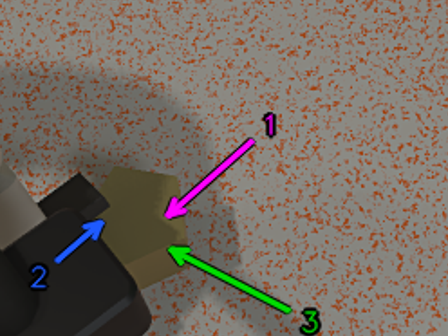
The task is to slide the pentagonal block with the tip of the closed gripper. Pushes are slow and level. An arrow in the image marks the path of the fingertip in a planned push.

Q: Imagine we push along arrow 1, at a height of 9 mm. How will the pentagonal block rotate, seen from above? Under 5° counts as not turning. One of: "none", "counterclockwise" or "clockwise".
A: none
